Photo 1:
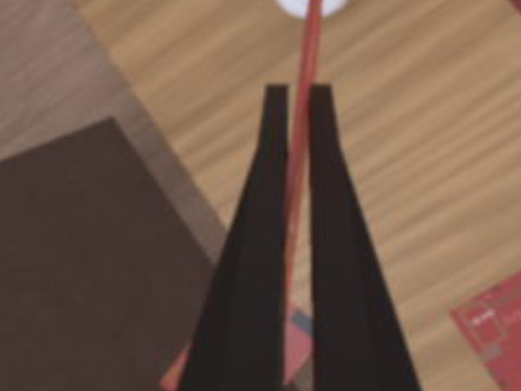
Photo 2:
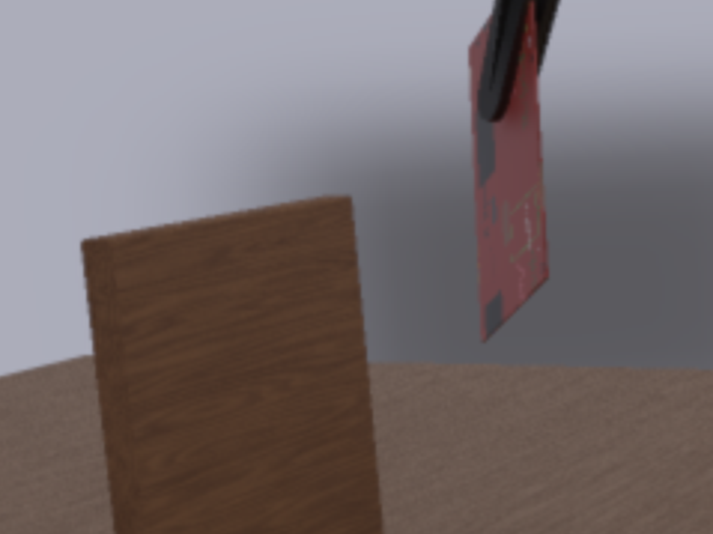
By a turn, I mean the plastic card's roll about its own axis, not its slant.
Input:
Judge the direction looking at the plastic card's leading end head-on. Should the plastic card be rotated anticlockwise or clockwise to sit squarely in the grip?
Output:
clockwise
